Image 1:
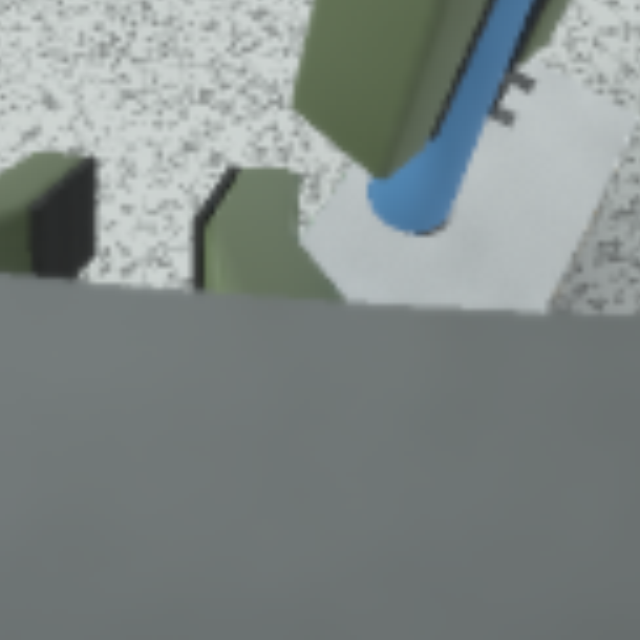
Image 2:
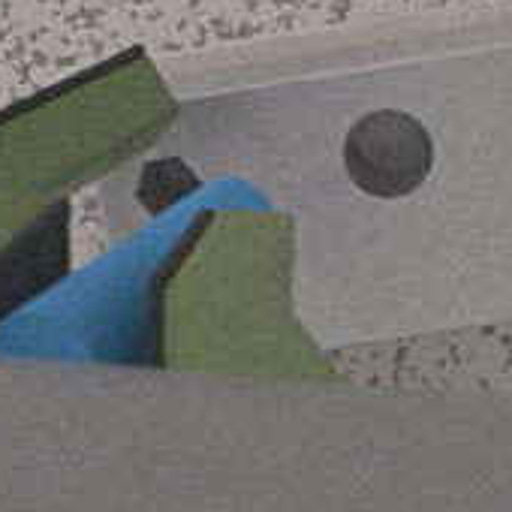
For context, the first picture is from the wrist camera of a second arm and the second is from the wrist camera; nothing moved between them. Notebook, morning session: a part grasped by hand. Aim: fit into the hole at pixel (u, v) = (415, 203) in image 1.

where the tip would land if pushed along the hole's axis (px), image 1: x=370, y=286
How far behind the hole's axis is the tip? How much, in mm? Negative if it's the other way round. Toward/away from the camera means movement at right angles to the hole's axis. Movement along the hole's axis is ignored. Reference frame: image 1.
-17.7
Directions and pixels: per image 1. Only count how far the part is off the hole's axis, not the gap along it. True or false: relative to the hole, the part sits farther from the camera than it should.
False
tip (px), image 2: x=231, y=224
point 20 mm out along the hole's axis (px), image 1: x=451, y=124
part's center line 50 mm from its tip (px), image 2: x=73, y=348
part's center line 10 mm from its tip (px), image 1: x=423, y=155
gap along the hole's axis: 23.6 mm
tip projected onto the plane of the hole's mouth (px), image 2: x=259, y=181
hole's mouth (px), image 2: x=388, y=153
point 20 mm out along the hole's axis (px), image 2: x=377, y=187
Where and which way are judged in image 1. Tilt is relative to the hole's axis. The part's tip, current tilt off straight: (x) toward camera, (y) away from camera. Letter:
y
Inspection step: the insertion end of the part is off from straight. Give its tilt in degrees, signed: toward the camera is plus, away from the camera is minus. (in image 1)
-7°
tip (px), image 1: x=410, y=194
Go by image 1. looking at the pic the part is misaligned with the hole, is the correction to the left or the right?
to the right
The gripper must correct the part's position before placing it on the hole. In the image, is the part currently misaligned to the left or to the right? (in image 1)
To the left
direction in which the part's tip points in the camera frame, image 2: [0.11, -0.13, 0.98]
